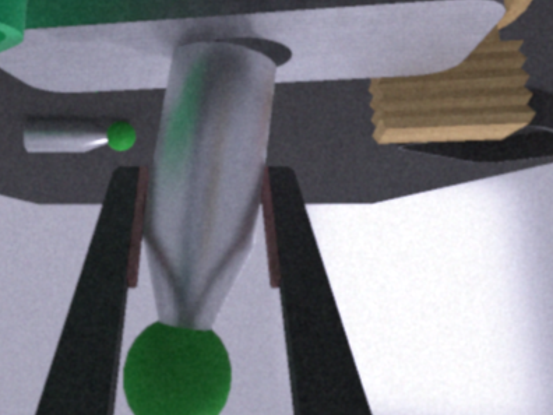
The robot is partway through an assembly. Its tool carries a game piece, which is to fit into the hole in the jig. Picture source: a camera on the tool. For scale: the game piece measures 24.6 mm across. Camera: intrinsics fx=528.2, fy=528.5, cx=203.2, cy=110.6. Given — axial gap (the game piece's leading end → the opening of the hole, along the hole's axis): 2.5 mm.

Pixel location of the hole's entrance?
(238, 57)
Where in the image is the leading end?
(224, 61)
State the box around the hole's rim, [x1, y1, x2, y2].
[186, 37, 291, 73]
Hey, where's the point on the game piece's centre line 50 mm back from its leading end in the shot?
(191, 283)
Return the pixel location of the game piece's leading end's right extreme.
(274, 67)
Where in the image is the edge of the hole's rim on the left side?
(186, 58)
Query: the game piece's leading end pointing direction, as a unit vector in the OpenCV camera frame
[0.15, -0.96, 0.25]
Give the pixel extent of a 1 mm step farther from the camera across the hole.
1.4
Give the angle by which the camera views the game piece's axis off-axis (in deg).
70 degrees
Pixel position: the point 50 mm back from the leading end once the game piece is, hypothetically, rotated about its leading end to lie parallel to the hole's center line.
(226, 285)
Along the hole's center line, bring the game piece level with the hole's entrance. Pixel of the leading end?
(224, 51)
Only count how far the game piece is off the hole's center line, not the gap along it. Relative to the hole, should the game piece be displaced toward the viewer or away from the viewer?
Away from the viewer
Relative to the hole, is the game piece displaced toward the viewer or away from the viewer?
Toward the viewer
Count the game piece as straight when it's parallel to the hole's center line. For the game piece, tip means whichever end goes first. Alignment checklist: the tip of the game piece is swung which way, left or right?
right
